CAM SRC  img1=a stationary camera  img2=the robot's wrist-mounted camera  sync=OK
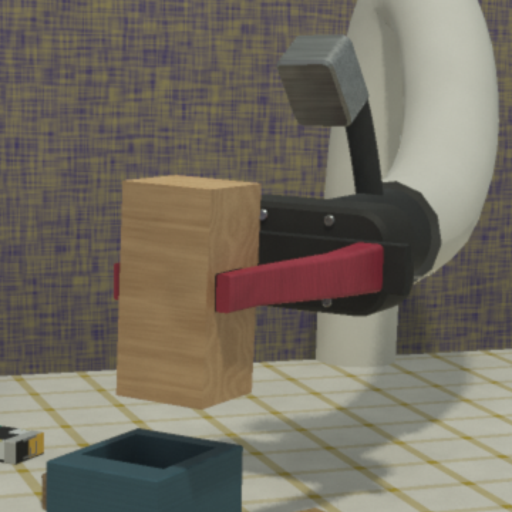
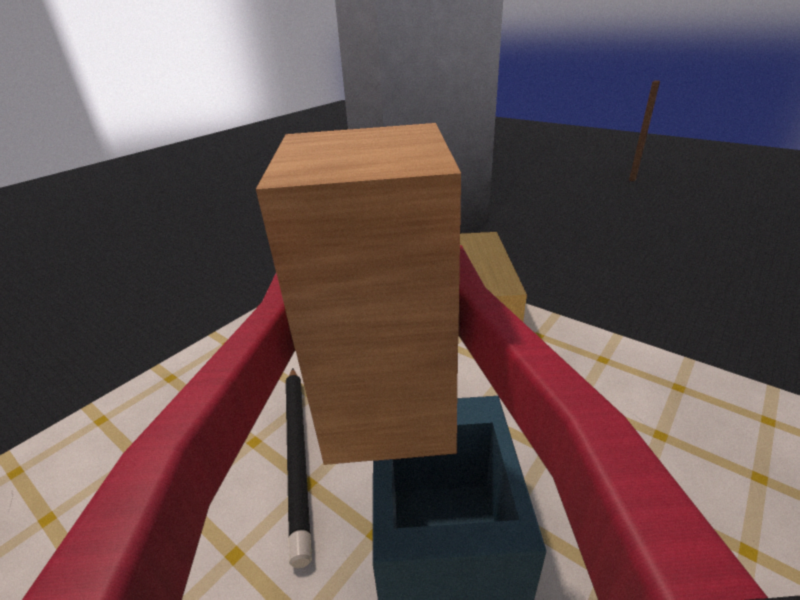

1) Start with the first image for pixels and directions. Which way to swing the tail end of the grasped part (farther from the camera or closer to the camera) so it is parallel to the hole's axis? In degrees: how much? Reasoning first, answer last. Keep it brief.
If it were straight, the grasped part would be seen about 77° from end-on
It's seen about 77° from end-on
Its tail end leans 77 - 77 = 0°
So: 0°

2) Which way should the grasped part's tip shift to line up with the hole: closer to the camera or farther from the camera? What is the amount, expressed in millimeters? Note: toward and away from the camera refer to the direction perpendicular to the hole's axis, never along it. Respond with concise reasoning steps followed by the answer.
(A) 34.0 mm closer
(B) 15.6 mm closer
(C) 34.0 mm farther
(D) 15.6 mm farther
The first image: tip at (184, 394), hole at (149, 450)
The second image: tip at (387, 408), hole at (448, 470)
Let g be the gap along the axis, d the offset away from the first image's camera, and s the offset to the right in the first image
s ≈ 14.4 mm
In the first image it looks 23.2 mm out along the axis: 0.97 g + 0.26 d = 23.2
In the second image it looks 18.2 mm out along the axis: 0.59 g - 0.6 d - 0.54 s = 18.2
Solving: g = 28.1 mm, d = -15.6 mm
So: D

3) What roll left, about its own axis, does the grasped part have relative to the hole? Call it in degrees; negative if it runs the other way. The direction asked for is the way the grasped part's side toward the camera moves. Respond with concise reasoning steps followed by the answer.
Across its tip, its midline runs from (143, 387) to (227, 401)
Matched to the hole, that would run from (143, 386) to (227, 401)
So it's rolled about 1° right
So: -1

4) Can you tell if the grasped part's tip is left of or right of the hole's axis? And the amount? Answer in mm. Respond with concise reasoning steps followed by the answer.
Tip at (184, 394), hole at (149, 450)
Gap along the axis ≈ 28.1 mm
Pushed straight in, it lands at (183, 460)
Its miss has a component of 34.7 px right
Scale that way ≈ 2.42 px/mm
Offset = 34.7 / 2.42 = 14.3 mm
So: right, 14.3 mm

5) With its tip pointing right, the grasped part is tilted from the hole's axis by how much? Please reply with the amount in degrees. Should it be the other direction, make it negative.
-1

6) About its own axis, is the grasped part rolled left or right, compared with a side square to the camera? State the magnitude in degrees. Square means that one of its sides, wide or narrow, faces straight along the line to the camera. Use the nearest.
left, 31°
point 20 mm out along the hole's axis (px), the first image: (149, 404)
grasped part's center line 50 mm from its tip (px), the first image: (189, 272)
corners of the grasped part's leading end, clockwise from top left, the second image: (331, 372), (439, 363), (456, 453), (323, 465)
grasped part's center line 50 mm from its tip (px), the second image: (374, 284)
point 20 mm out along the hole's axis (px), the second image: (449, 432)
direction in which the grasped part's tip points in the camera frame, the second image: [0.06, 0.82, 0.57]
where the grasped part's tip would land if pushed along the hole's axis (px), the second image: (392, 461)
